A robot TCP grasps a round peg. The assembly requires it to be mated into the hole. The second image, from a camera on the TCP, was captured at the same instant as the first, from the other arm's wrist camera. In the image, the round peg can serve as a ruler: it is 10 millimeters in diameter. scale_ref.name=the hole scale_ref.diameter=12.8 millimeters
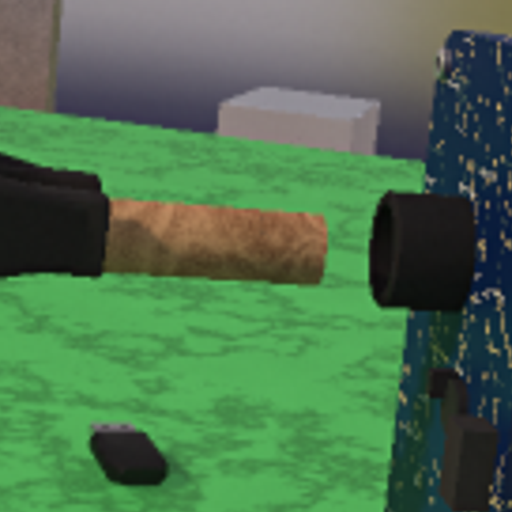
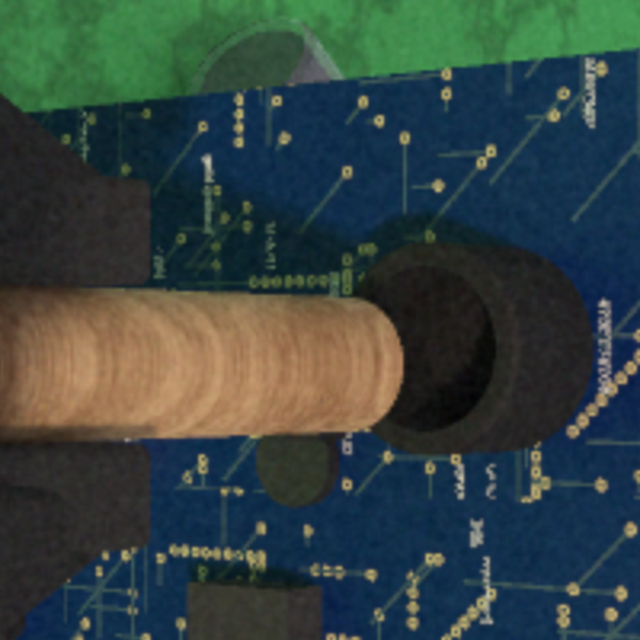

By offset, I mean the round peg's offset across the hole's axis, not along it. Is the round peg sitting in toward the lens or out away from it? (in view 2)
out
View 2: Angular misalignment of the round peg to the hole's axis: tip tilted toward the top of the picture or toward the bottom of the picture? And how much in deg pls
0.1° down
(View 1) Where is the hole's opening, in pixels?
[382, 249]
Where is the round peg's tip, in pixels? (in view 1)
[319, 250]
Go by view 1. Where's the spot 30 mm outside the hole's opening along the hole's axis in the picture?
[168, 233]
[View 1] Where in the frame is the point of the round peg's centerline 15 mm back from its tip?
[211, 242]
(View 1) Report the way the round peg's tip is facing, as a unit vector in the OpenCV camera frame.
[0.95, 0.06, 0.30]
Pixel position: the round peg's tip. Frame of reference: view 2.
[347, 364]
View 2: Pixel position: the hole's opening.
[423, 348]
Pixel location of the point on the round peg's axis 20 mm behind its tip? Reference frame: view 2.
[173, 364]
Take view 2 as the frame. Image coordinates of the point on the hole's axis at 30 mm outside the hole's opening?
[174, 346]
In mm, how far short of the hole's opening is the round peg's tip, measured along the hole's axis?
9.3 mm
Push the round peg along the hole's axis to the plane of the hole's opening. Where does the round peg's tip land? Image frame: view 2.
[417, 364]
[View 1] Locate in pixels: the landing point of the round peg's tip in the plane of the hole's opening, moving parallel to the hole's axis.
[383, 255]
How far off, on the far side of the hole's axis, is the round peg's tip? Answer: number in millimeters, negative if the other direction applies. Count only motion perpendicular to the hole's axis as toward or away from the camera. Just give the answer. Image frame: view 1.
-1.1
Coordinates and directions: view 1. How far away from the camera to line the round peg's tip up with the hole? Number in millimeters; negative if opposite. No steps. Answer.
1.1
